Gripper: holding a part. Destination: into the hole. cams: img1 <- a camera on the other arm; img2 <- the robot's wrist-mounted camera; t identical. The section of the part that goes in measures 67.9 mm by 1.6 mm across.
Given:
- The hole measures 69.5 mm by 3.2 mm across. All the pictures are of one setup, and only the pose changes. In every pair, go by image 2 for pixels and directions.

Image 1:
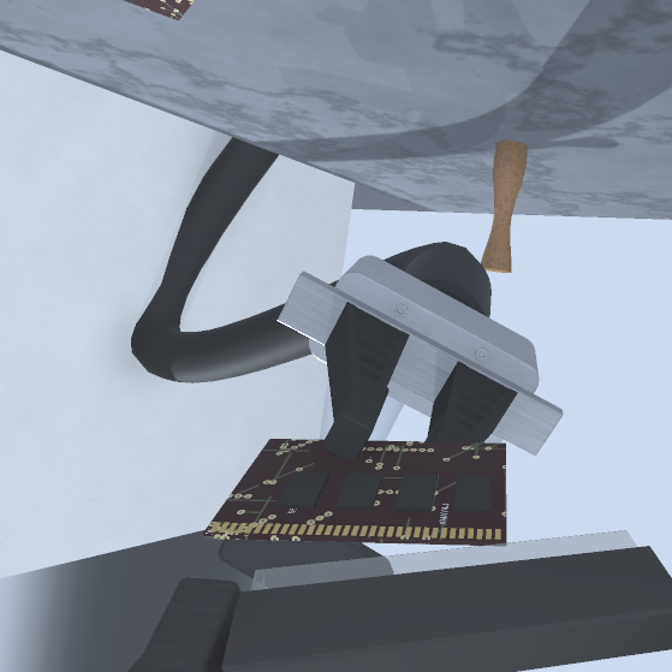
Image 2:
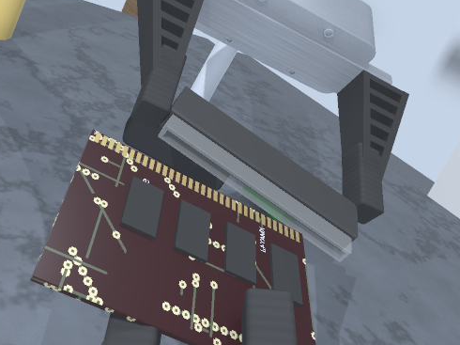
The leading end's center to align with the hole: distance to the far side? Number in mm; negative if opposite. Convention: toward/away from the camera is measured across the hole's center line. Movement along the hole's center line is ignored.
+13.0
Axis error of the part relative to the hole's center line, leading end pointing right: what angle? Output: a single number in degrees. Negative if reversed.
-12
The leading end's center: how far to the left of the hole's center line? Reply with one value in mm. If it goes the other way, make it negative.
+15.4
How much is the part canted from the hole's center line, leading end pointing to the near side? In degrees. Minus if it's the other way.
+4
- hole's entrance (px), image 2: (254, 195)
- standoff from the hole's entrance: 19.4 mm

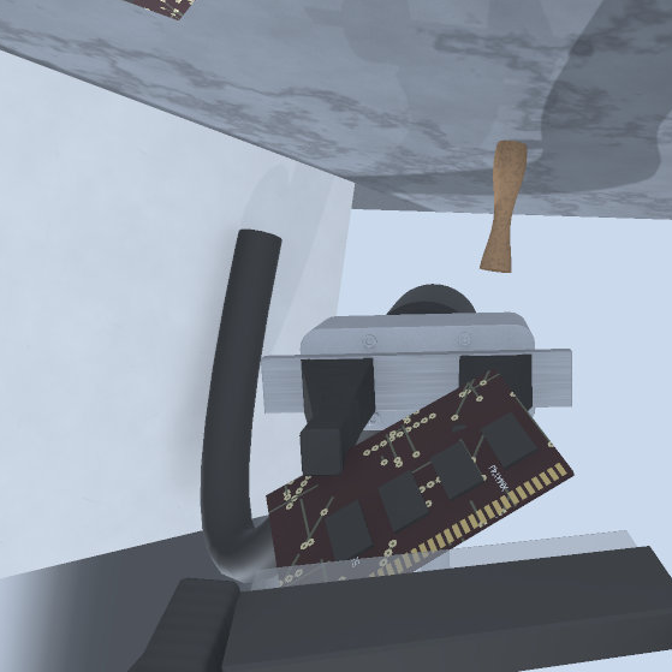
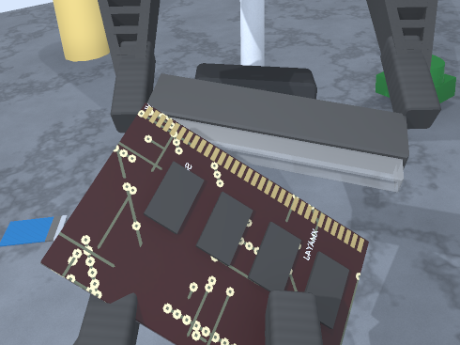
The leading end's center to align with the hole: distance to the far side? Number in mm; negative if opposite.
+5.4
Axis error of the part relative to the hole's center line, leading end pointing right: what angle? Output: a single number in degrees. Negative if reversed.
+11
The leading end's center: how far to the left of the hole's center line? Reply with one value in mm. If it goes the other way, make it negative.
+1.7
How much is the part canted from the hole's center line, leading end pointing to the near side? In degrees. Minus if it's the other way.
+11
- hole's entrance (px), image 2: (266, 161)
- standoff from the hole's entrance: 8.9 mm

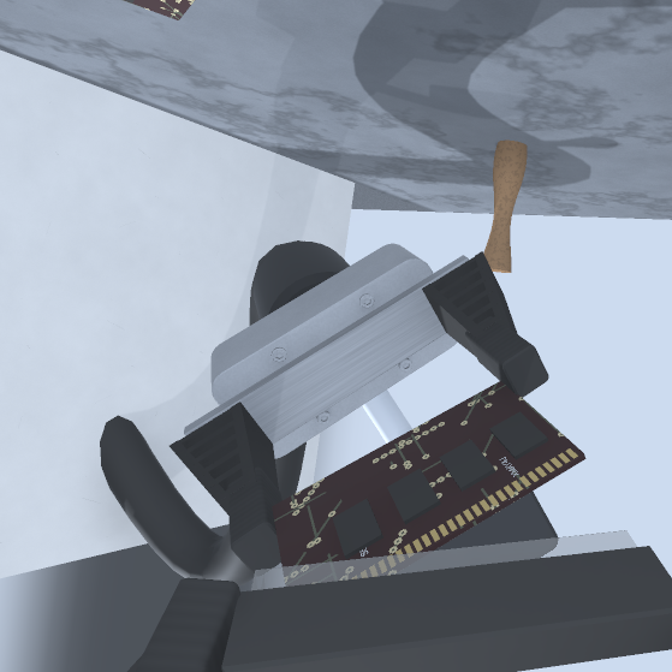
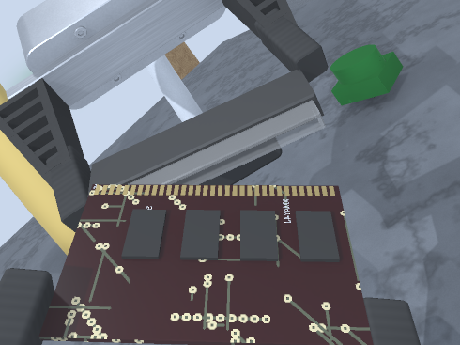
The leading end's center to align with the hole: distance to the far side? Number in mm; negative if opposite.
+0.2
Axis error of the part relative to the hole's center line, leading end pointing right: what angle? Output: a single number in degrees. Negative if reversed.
+11
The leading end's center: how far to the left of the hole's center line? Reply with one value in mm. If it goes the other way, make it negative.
-0.6
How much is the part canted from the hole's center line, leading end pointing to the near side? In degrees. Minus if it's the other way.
+3
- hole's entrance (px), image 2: (208, 172)
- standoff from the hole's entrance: 6.6 mm

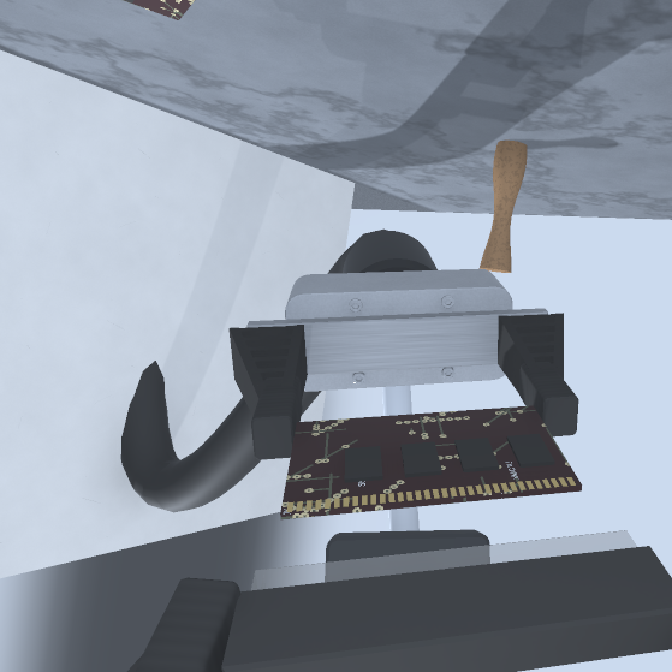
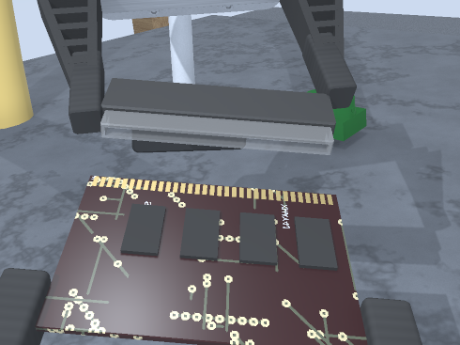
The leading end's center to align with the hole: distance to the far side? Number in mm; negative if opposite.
0.0
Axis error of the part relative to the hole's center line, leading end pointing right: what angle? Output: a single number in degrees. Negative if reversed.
0
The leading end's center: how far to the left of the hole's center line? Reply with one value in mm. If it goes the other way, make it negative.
0.0
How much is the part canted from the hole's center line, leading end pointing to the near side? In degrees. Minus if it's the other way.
0
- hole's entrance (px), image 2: (216, 139)
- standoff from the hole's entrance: 19.8 mm

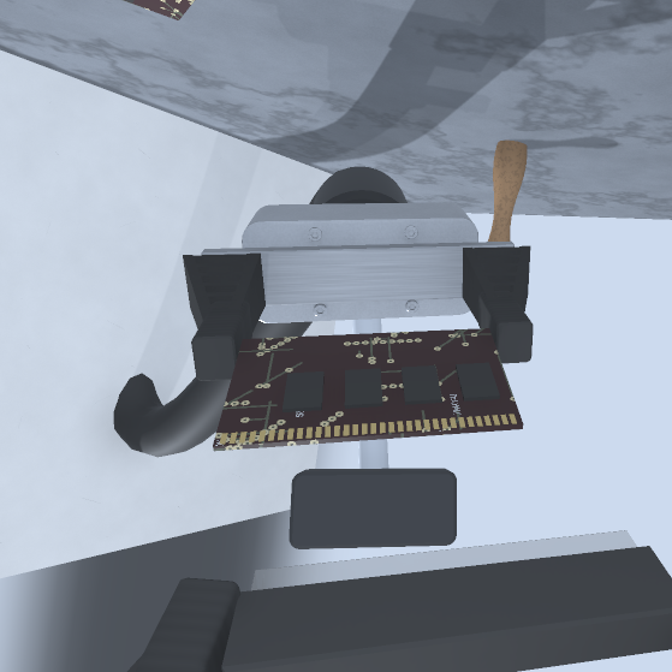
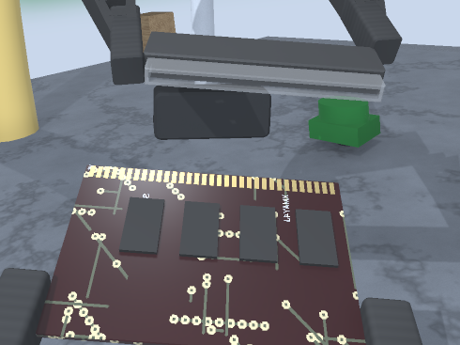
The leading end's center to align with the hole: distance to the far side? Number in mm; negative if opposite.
-13.4
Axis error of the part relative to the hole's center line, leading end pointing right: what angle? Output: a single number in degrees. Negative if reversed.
0
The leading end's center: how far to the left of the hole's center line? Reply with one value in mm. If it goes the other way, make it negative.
+14.4
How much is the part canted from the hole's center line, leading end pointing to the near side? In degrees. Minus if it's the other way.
+12
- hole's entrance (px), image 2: (263, 85)
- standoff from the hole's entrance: 25.2 mm

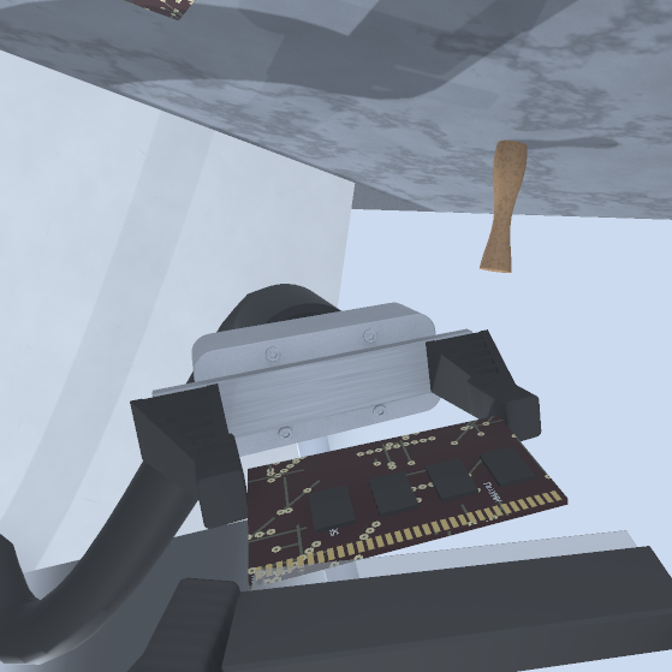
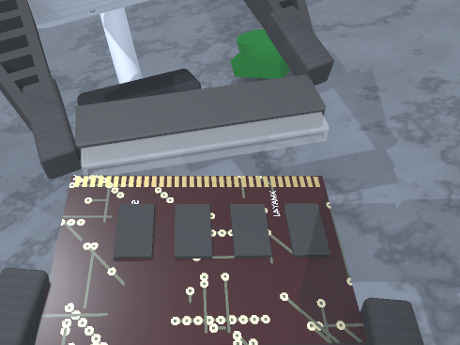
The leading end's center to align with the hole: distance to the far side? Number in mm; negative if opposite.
+2.1
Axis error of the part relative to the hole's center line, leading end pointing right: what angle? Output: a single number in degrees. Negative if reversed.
+9
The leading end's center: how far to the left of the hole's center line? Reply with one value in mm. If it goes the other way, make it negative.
+4.6
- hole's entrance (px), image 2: (210, 153)
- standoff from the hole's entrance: 8.8 mm
